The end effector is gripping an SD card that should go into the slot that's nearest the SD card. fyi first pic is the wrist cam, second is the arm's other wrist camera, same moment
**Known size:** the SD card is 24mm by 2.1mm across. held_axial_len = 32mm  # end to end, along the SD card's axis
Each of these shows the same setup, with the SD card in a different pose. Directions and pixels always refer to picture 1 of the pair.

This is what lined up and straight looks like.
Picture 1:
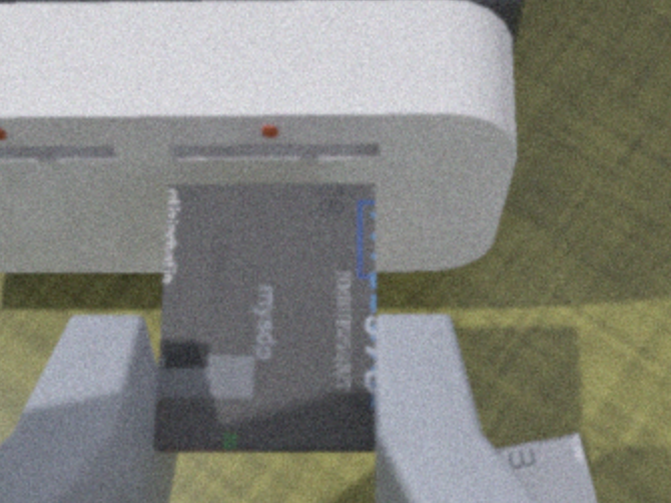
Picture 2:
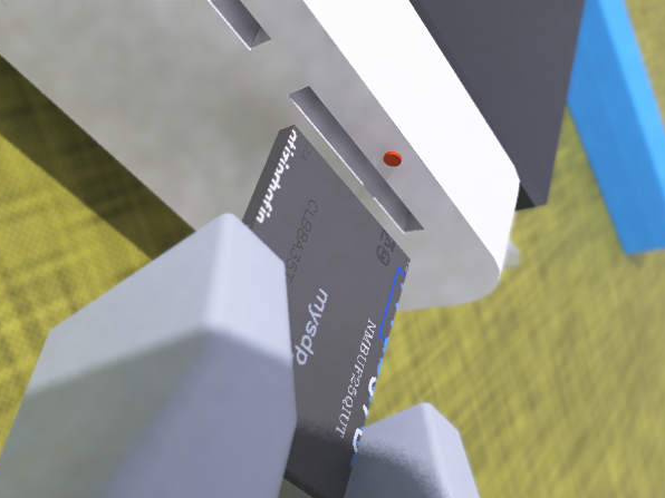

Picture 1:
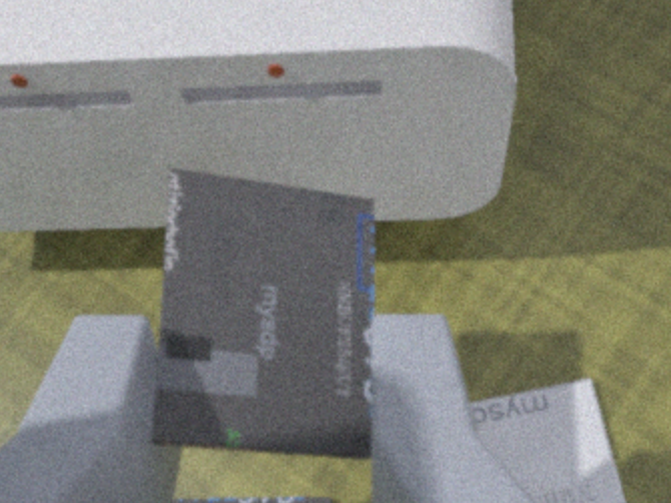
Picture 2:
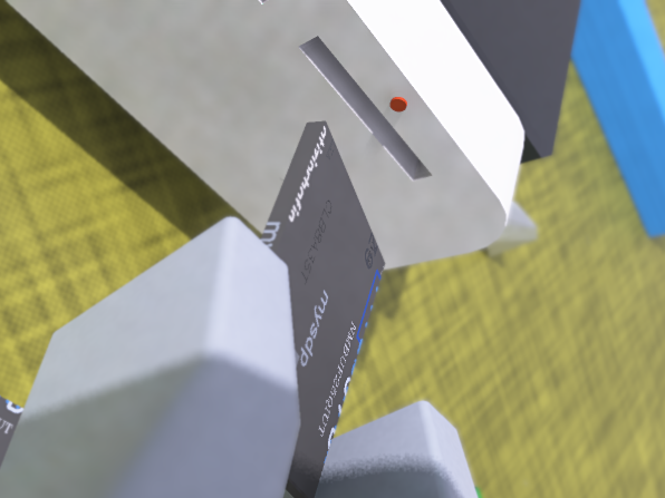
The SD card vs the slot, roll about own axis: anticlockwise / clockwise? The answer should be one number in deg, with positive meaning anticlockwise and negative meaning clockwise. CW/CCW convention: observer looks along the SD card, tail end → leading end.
-19
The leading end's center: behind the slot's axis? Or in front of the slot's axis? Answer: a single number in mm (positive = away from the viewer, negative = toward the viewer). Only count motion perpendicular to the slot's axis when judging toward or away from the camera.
-1.8
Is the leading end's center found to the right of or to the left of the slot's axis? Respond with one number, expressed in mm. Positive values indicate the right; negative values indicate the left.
-0.5
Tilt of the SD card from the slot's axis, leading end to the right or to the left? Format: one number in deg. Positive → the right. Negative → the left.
0
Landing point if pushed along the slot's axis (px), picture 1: (277, 83)

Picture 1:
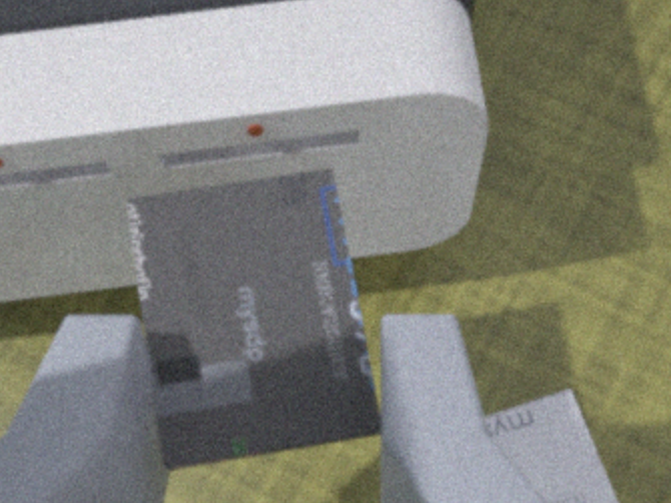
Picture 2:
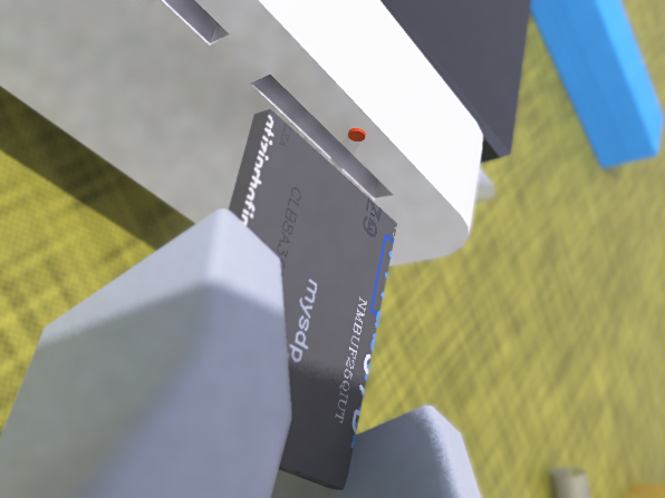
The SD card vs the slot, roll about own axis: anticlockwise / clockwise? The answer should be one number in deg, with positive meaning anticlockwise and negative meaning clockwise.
-2
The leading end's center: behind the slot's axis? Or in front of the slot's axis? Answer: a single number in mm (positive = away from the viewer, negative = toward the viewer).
-5.0
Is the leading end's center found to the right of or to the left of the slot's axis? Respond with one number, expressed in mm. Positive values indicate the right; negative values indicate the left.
-3.9
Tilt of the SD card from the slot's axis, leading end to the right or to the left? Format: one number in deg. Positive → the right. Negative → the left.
-3
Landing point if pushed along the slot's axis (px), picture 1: (225, 127)
